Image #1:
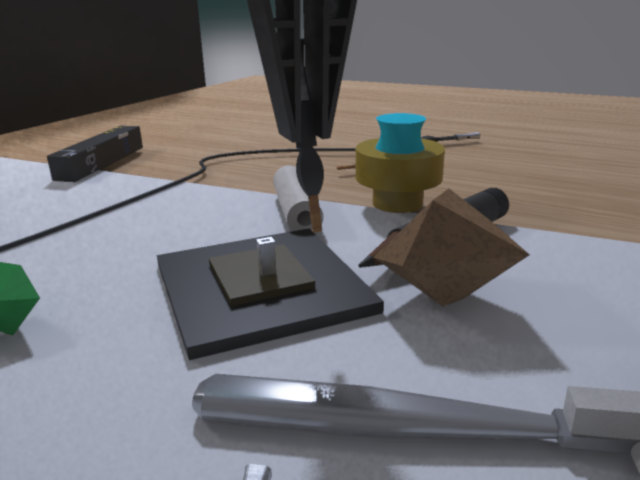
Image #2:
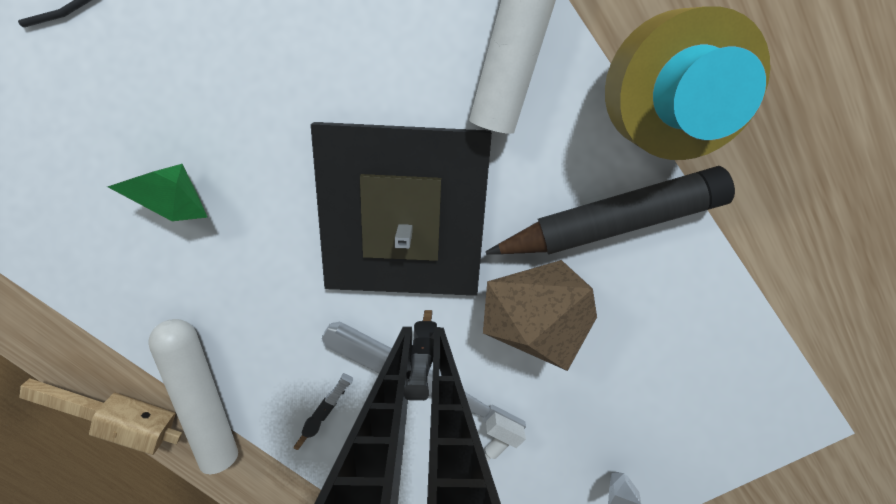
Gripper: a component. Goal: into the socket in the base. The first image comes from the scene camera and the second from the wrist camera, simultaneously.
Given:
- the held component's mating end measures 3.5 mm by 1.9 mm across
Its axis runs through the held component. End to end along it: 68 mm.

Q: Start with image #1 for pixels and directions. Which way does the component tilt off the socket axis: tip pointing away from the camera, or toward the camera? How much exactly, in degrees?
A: toward, 13°
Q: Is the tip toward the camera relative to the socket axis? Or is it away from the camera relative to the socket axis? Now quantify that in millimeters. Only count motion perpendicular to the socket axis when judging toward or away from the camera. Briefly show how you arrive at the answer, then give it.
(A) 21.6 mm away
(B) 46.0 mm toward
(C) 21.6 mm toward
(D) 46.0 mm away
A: Image #1: tip at (317, 231), socket at (265, 240)
Image #2: tip at (428, 311), socket at (402, 243)
Let g be the gap along the axis, d the offset away from image #1's camera, and s the offset to the right in image #1
s ≈ 20.5 mm
In image #1 it looks 2.0 mm out along the axis: 0.91 g + 0.4 d - 0.02 s = 2.0
In image #2 it looks 26.8 mm out along the axis: 0.44 g - 0.89 d + 0.11 s = 26.8
Solving: g = 12.1 mm, d = -21.6 mm
=> C
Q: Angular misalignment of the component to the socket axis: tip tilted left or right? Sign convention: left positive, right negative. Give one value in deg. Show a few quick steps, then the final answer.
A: Tip at (317, 231)
30 mm back along its center line: (307, 150)
If it were straight, that would be at (315, 152)
The difference has a component of 7.5 px left
At about 2.81 px/mm, that's 7.5 / 2.81 = 2.7 mm
Its rear end leans asin(2.7 / 30) = 5° that way, so its tip points right
=> -5
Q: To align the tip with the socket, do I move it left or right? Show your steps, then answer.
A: Tip at (317, 231), socket at (265, 240)
Gap along the axis ≈ 12.1 mm
Pushed straight in, it lands at (318, 261)
Its miss has a component of 51.6 px right
Scale that way ≈ 2.52 px/mm
Offset = 51.6 / 2.52 = 20.5 mm
=> left
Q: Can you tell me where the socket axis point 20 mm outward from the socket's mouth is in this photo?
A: (262, 194)
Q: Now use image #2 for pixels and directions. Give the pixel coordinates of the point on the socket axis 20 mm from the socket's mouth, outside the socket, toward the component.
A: (397, 264)
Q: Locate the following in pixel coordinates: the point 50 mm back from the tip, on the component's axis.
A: (420, 363)
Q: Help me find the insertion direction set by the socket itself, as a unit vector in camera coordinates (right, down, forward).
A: [0.01, -0.44, 0.90]
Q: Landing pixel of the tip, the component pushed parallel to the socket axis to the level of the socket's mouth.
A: (429, 297)
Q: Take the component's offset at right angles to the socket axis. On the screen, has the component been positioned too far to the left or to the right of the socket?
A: It has been positioned too far to the right.
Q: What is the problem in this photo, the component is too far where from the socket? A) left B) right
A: B
